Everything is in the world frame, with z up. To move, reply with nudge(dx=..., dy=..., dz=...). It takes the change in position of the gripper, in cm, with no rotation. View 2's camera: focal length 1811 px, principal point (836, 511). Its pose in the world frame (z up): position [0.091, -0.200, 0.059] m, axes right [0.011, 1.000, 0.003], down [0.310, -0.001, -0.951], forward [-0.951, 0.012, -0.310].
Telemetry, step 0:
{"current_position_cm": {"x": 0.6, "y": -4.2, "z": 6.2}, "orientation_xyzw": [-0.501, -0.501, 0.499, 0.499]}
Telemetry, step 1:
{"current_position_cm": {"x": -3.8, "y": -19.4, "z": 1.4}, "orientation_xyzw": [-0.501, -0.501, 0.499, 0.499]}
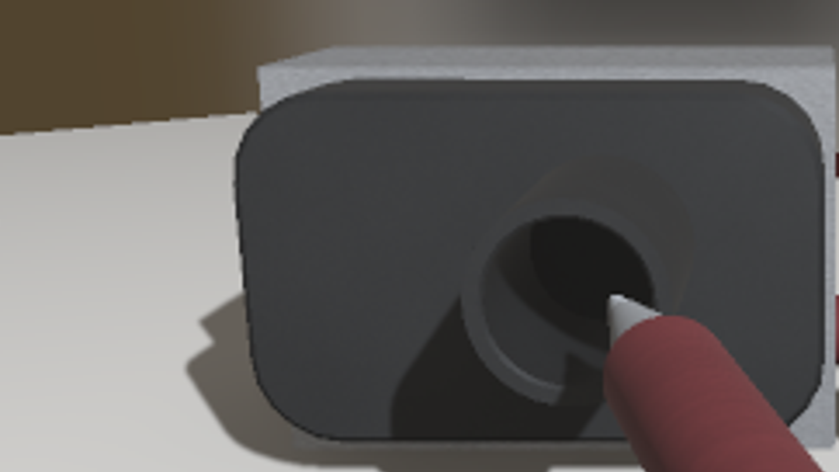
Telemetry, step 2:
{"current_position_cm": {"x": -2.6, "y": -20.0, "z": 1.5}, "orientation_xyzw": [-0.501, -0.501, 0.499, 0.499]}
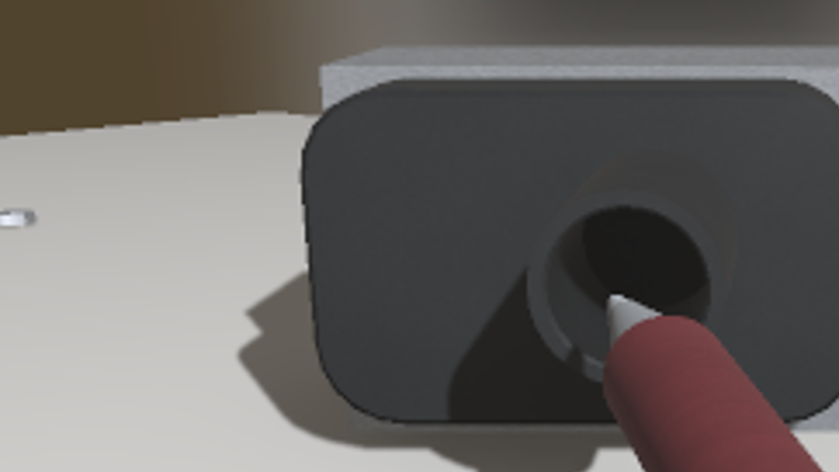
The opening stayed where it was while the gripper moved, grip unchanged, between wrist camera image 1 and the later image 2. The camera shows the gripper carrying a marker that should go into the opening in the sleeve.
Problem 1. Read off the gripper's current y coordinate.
-20.0 cm
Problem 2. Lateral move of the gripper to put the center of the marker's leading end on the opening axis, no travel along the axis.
nudge(dx=0.0, dy=0.0, dz=-0.1)
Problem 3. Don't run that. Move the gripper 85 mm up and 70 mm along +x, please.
nudge(dx=7.0, dy=0.0, dz=8.5)
